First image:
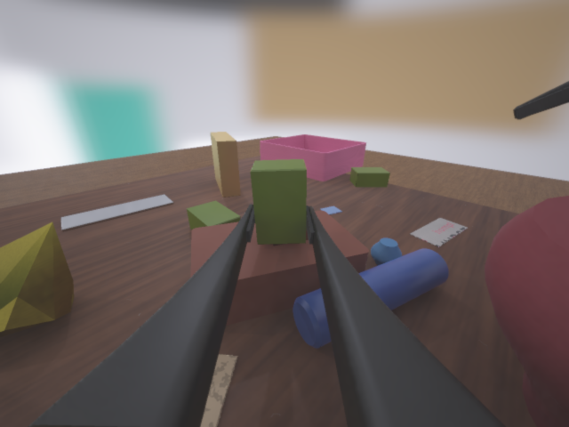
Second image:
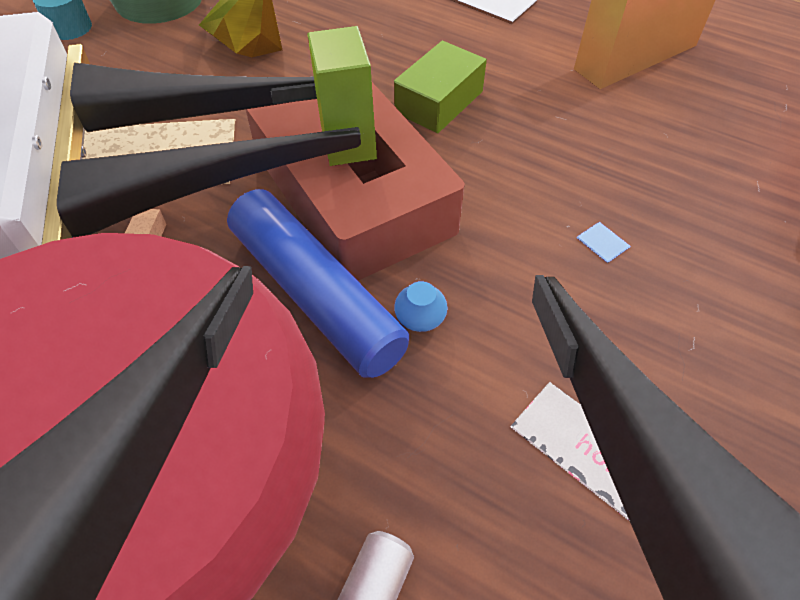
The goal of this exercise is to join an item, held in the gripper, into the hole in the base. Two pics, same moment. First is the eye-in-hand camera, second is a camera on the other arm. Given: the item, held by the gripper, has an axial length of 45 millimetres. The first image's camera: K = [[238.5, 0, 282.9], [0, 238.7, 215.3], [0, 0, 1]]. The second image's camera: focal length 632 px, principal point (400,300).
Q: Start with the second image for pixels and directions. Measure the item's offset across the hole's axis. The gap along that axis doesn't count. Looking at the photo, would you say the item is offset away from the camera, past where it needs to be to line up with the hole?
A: Yes

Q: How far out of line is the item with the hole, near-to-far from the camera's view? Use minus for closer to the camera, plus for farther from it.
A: +4.7 mm

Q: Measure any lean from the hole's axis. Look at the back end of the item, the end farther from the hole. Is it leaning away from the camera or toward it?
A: Away

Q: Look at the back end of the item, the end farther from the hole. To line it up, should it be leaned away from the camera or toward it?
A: Toward it

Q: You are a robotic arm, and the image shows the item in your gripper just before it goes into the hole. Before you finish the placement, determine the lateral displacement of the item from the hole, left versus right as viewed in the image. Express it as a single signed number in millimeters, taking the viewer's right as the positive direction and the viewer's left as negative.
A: -8.5 mm

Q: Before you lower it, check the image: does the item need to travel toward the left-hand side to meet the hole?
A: No

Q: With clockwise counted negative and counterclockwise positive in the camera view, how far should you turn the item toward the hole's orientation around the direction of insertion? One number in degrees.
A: +19°

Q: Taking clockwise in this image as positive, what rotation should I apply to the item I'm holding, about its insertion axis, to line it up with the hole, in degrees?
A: -19°

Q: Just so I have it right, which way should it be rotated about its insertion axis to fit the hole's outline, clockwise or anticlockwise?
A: Anticlockwise
